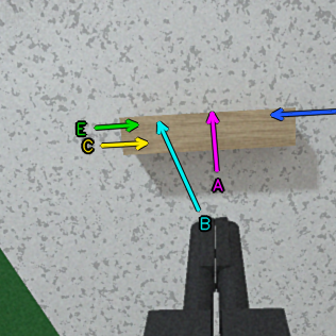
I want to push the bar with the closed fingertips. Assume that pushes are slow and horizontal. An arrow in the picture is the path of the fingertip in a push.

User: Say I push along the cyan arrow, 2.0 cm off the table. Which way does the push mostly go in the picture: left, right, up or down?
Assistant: up

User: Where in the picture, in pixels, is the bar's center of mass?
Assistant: (208, 132)

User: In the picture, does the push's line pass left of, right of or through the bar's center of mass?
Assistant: Left of it

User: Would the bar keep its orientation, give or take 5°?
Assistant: No
